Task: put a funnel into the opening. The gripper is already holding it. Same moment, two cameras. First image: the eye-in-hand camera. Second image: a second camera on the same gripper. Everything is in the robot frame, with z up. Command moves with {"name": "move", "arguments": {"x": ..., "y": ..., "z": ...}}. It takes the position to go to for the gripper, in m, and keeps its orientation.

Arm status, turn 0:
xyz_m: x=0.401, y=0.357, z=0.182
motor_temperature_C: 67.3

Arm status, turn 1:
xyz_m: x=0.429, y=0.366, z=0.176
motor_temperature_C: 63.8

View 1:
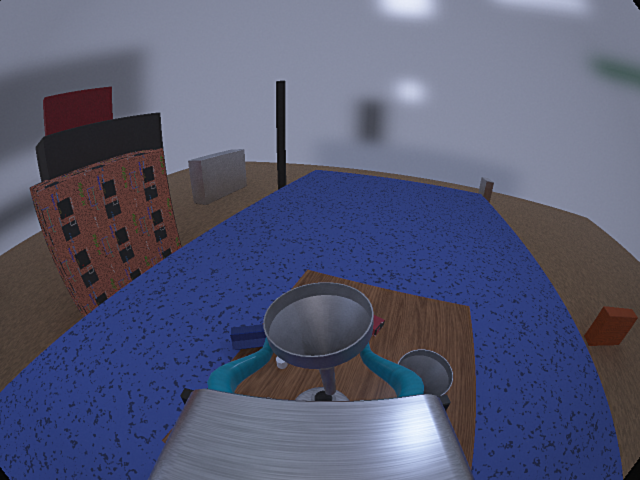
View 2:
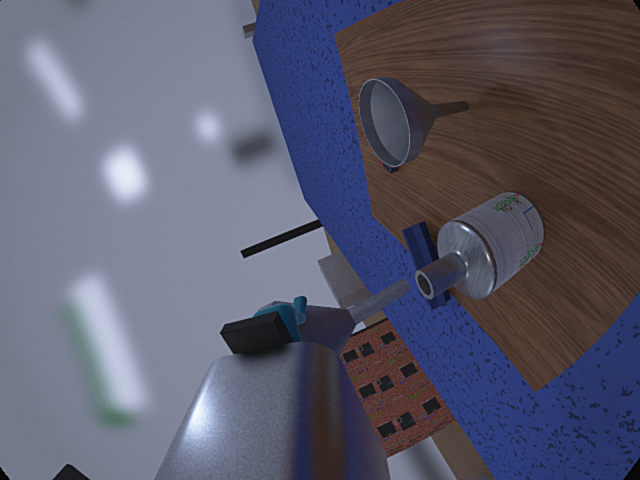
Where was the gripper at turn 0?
x=0.401, y=0.357, z=0.182
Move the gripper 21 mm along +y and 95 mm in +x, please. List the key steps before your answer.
Now at x=0.429, y=0.366, z=0.176
Move by x=0.095, y=0.021, z=0.000
x: 0.429 + 0.095 = 0.524
y: 0.366 + 0.021 = 0.387
z: 0.176 + 0.000 = 0.176
Answer: {"name": "move", "arguments": {"x": 0.524, "y": 0.387, "z": 0.176}}
